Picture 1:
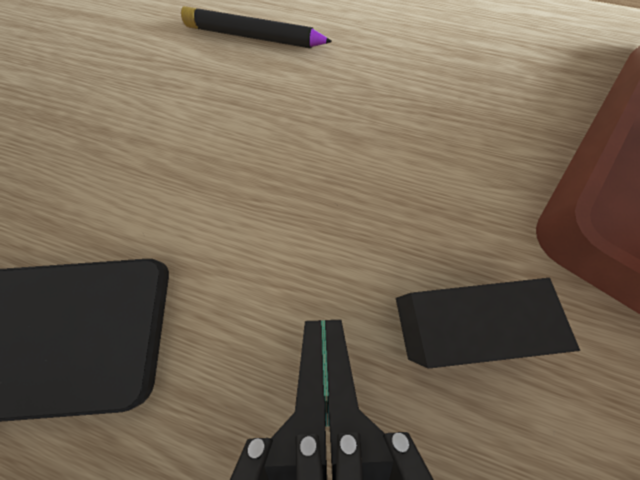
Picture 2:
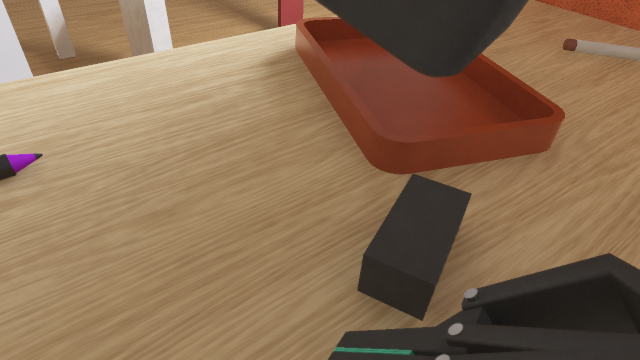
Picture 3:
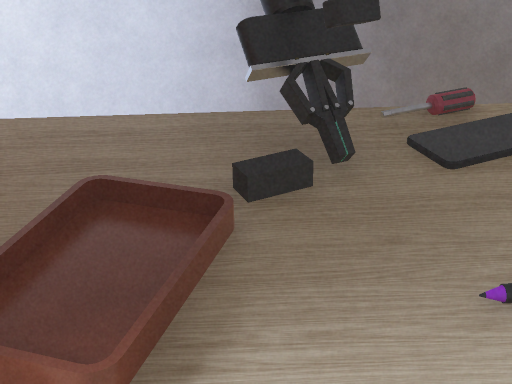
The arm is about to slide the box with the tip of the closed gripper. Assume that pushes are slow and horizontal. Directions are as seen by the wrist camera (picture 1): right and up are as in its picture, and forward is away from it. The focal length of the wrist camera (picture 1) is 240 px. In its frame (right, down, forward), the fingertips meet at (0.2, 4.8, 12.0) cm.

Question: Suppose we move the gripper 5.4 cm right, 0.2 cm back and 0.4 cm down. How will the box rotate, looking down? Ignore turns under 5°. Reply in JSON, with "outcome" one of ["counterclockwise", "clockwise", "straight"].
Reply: {"outcome": "counterclockwise"}

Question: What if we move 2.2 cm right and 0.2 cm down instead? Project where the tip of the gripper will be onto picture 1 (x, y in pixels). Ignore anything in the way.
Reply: (368, 338)

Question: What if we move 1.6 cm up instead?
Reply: (323, 303)

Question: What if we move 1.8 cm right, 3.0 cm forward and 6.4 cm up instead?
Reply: (352, 213)
